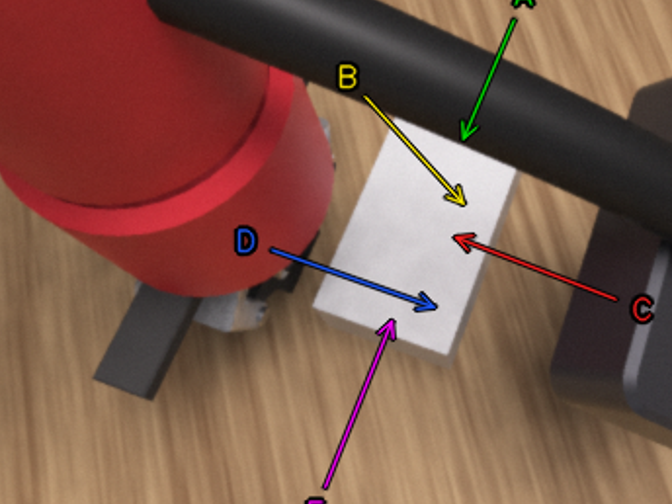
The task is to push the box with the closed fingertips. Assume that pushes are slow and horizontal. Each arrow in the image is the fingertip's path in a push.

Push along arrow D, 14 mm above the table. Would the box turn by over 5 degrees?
Yes
